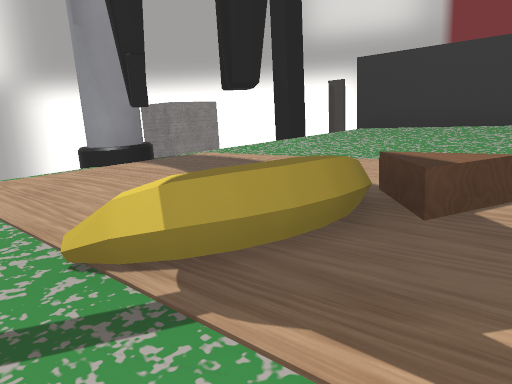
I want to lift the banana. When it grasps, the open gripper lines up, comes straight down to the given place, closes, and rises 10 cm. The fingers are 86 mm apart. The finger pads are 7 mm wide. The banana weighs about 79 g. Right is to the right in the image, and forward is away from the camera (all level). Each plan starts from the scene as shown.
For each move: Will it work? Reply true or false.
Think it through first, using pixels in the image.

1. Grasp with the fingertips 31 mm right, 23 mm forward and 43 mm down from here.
Open fingertips: [226, 190] and [348, 230]
Their height above the table: 12 mm
Way in: clear.
The fingers overlap it by 17 mm from their tips.
Width at the pads: 33 mm
Once gripped, the pads press on it head-on.
Weight: about 79 g
Center of mass: [264, 200], 6 mm horizontally from the middle of where it's gripped
The pads can hold that.
Answer: true

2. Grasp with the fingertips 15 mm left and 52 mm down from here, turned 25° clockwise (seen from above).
Open fingertips: [163, 221] and [114, 318]
Their height above the table: 3 mm
Way in: clear.
The fingers overlap it by 24 mm from their tips.
Width at the pads: 29 mm
Once gripped, the pads press on it about 10° from head-on.
Weight: about 79 g
Center of mass: [264, 200], 48 mm horizontally from the middle of where it's gripped
The pads can hold that.
Answer: true

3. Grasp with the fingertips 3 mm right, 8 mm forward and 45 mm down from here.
Open fingertips: [164, 206] and [259, 262]
Their height above the table: 9 mm
Way in: clear.
The fingers overlap it by 19 mm from their tips.
Width at the pads: 33 mm
Once gripped, the pads press on it about 5° from head-on.
Weight: about 79 g
Center of mass: [264, 200], 32 mm horizontally from the middle of where it's gripped
The pads can hold that.
Answer: true
